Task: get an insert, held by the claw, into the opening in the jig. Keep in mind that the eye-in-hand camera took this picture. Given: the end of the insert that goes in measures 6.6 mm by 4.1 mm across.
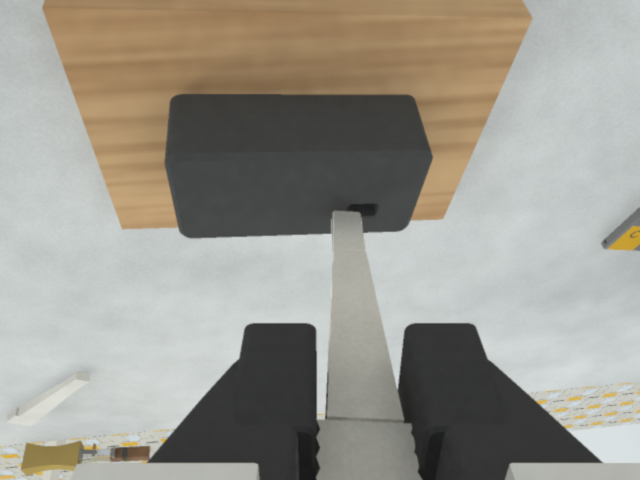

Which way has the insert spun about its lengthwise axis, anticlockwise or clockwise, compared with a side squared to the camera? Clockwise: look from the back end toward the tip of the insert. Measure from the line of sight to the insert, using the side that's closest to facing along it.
clockwise
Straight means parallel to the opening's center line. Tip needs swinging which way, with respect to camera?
Toward the camera.
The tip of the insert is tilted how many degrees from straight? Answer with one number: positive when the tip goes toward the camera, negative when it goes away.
-23°
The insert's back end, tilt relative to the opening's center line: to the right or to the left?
left
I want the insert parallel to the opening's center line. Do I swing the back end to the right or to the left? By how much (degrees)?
2° right
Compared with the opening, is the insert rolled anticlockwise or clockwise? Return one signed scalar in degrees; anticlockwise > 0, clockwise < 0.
0
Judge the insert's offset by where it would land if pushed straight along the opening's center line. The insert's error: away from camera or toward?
Toward the camera.
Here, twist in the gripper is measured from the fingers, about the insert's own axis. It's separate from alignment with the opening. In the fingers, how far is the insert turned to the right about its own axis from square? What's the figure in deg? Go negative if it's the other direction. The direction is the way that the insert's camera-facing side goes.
4
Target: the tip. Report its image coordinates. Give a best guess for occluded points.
(345, 218)
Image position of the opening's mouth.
(362, 211)
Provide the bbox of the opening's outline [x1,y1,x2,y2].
[346, 204, 379, 217]
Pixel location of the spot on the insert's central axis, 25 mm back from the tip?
(351, 284)
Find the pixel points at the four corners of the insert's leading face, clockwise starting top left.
(332, 210), (361, 211), (359, 227), (331, 225)
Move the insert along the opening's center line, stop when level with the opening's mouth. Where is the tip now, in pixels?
(344, 210)
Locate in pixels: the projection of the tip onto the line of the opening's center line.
(364, 219)
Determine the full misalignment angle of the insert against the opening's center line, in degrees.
23
